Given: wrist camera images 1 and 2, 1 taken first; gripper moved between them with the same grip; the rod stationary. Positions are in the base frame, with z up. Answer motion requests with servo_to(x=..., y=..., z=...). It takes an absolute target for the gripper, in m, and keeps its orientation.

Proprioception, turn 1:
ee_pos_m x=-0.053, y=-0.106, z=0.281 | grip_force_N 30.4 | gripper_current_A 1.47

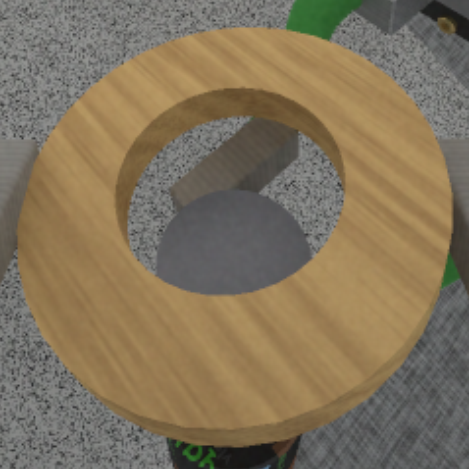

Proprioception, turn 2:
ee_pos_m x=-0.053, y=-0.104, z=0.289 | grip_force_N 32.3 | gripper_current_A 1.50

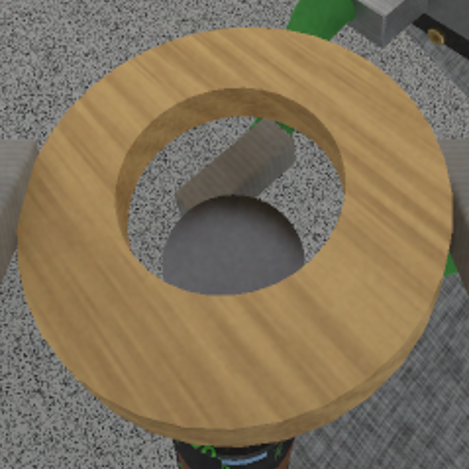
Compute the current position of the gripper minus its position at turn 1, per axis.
x=0.000, y=0.002, z=0.008
